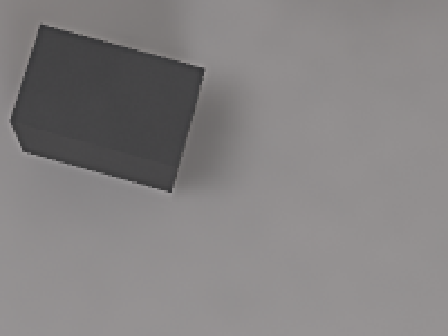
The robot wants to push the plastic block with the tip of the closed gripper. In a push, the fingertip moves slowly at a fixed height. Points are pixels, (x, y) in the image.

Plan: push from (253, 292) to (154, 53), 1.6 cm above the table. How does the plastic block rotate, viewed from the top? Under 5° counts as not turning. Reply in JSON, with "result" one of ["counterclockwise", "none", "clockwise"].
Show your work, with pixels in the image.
In the image, it goes mostly up.
The center of mass is at (109, 112).
The push's line passes right of the center of mass.
Pushing up, right of the center of mass, turns it counterclockwise.
Answer: {"result": "counterclockwise"}
